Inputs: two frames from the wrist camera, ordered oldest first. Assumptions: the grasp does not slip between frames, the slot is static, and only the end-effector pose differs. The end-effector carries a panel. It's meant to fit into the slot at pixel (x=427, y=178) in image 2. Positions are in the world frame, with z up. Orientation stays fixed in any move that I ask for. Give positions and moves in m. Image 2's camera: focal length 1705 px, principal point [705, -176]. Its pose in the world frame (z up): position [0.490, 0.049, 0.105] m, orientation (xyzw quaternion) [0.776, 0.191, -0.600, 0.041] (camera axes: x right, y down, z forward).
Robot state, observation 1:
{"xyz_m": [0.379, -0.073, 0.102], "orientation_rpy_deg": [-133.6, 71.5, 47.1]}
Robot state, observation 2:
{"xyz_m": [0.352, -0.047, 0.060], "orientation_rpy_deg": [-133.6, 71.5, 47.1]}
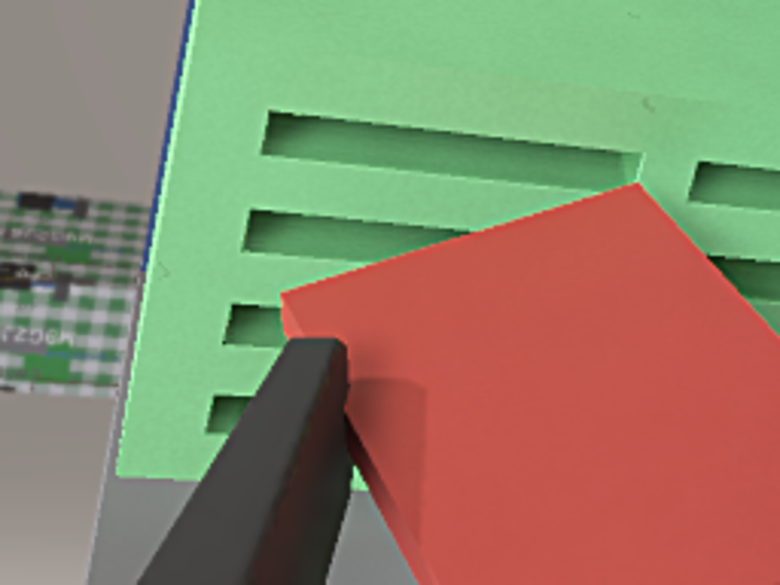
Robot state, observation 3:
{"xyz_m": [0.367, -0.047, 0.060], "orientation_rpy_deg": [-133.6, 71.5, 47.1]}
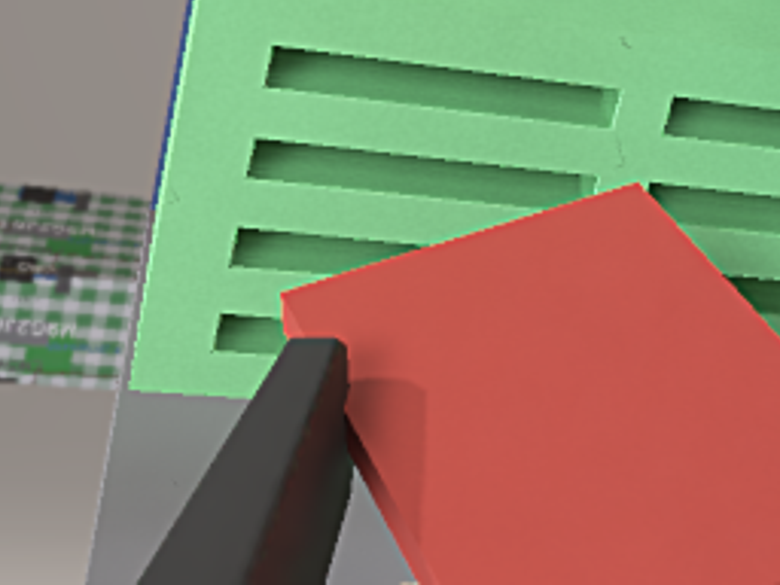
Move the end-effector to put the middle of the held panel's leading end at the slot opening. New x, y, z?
[0.344, -0.053, 0.062]
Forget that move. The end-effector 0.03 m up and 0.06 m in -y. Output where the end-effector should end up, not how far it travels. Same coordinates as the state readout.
[0.367, -0.107, 0.090]
